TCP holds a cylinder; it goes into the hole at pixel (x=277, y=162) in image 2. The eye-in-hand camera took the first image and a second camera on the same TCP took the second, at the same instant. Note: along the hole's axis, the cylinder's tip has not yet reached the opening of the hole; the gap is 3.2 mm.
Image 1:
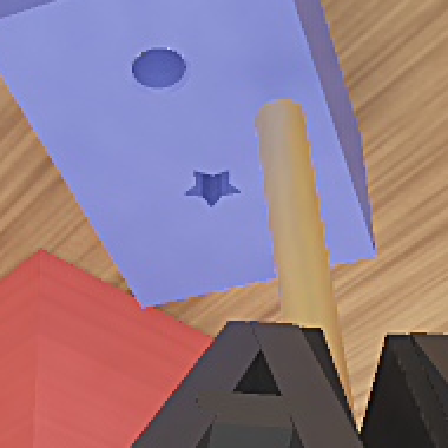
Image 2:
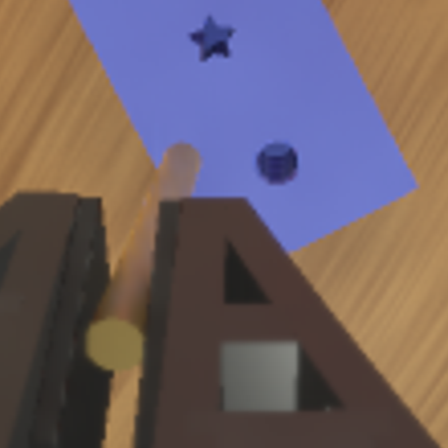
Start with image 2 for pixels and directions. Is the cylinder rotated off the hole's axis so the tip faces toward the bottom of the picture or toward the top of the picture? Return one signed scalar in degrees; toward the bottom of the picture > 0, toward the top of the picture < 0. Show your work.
Tip at (182, 160)
30 mm back along its center line: (141, 273)
If it were straight, that would be at (153, 249)
The difference has a component of 23.9 px toward the bottom of the picture
At about 11.98 px/mm, that's 23.9 / 11.98 = 2.0 mm
Its back end leans asin(2.0 / 30) = 4° that way, so its tip points toward the top of the picture
Answer: -4
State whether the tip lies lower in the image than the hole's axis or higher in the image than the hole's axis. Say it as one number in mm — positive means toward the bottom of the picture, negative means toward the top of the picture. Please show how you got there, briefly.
Tip at (182, 160), hole at (277, 162)
Gap along the axis ≈ 3.2 mm
Pushed straight in, it lands at (184, 153)
Its miss has a component of 8.2 px toward the top of the picture
Scale that way ≈ 8.89 px/mm
Offset = 8.2 / 8.89 = 0.9 mm
Answer: -0.9
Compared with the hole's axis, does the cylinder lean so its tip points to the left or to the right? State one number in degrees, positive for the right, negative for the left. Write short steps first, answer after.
Tip at (182, 160)
30 mm back along its center line: (141, 273)
If it were straight, that would be at (153, 249)
The difference has a component of 12.1 px to the left
At about 12.98 px/mm, that's 12.1 / 12.98 = 0.9 mm
Its back end leans asin(0.9 / 30) = 2° that way, so its tip points to the right
Answer: 2
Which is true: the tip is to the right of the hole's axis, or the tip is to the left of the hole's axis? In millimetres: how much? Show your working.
Tip at (182, 160), hole at (277, 162)
Gap along the axis ≈ 3.2 mm
Pushed straight in, it lands at (184, 153)
Its miss has a component of 92.8 px to the left
Scale that way ≈ 9.28 px/mm
Offset = 92.8 / 9.28 = 10.0 mm
Answer: left, 10.0 mm
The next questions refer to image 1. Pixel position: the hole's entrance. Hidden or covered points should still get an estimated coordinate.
(159, 72)
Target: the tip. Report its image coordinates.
(279, 117)
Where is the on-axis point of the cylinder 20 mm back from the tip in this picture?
(308, 307)
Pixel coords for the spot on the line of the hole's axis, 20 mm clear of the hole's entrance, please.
(163, 266)
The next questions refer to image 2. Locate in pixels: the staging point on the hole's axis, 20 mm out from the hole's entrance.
(280, 214)
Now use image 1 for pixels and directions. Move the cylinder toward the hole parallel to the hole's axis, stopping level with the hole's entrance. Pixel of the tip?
(276, 89)
